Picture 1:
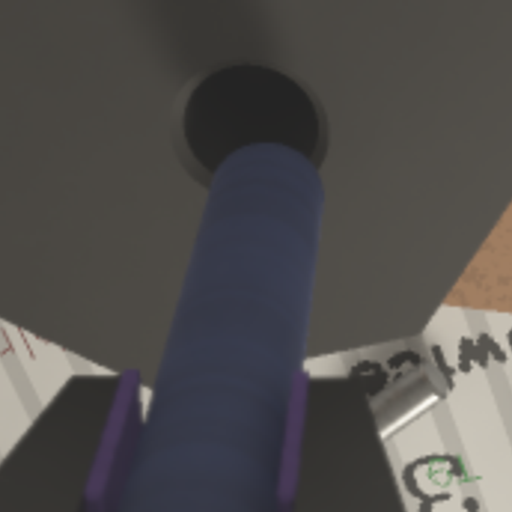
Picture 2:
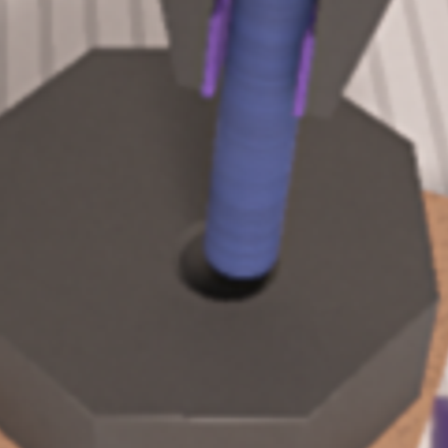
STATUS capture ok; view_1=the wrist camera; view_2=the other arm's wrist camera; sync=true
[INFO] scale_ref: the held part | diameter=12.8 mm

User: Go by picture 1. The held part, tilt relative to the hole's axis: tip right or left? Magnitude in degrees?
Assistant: 1° left

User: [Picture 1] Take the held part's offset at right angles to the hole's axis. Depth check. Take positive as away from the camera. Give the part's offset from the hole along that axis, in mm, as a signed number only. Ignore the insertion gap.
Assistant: +2.5

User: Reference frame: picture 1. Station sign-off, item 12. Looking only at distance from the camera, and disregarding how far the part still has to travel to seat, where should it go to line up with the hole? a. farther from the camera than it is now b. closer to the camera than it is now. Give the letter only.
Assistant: b

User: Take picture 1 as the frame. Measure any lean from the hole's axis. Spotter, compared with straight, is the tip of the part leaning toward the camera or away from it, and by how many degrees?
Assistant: Away from the camera, 3°

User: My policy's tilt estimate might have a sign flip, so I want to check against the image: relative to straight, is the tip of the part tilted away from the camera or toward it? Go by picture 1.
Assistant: The tip is tilted away from the camera.
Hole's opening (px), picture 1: (249, 131)
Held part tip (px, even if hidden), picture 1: (268, 192)
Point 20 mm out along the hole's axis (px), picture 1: (224, 219)
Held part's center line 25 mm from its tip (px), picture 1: (244, 308)
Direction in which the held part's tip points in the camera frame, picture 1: [0.00, -0.33, 0.94]
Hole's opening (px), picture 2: (225, 259)
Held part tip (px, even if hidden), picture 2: (240, 249)
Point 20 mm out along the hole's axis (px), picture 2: (230, 186)
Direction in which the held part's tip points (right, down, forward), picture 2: [-0.02, 0.77, 0.64]
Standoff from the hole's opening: 8.1 mm
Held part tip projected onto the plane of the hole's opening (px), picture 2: (238, 278)
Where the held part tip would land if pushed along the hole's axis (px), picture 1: (276, 158)

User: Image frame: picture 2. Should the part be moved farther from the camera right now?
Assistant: Yes

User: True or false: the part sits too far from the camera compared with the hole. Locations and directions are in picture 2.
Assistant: False
